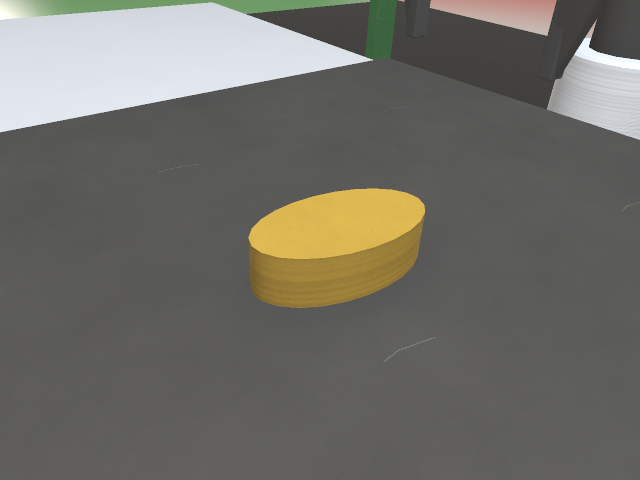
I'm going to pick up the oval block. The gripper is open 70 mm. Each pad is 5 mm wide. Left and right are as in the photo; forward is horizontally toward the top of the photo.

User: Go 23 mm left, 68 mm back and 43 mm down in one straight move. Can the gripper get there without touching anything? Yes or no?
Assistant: Yes
